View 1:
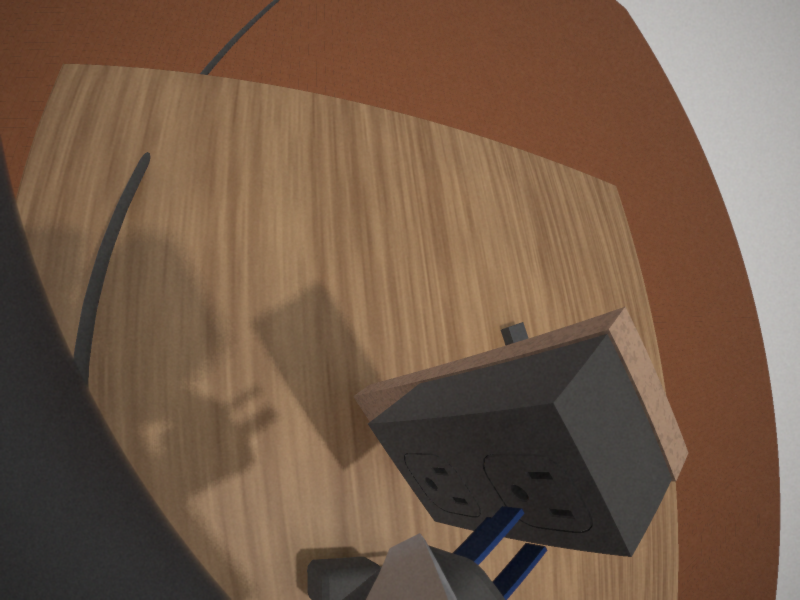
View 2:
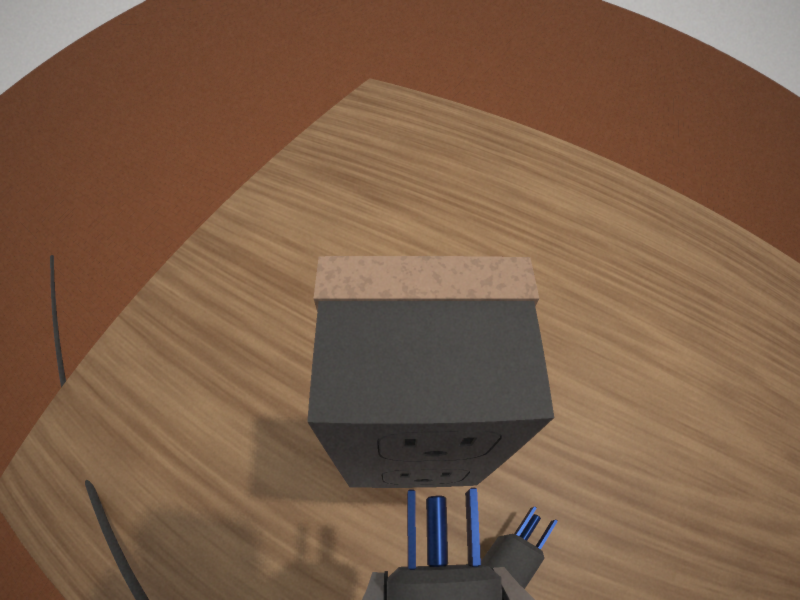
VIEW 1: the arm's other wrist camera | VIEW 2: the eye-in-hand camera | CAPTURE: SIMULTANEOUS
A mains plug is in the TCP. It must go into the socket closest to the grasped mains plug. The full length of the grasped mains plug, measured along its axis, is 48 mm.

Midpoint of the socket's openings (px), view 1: (535, 494)
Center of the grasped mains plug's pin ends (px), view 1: (510, 525)
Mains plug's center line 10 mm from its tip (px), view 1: (483, 555)
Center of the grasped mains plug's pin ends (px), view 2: (438, 493)
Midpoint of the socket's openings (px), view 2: (437, 448)
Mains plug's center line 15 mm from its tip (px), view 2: (440, 559)
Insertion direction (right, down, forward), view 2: [0.00, -0.84, 0.55]
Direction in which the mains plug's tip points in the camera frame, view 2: [0.00, -0.84, 0.55]
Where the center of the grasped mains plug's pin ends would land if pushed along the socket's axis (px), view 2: (437, 448)
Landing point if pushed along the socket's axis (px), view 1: (536, 494)

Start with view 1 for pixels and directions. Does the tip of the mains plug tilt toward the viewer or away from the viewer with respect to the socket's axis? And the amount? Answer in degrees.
0°

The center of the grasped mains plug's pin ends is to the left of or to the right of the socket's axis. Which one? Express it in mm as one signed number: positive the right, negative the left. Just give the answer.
0.2

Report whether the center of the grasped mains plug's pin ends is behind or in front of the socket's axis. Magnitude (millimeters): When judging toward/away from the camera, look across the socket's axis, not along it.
0.2 mm in front
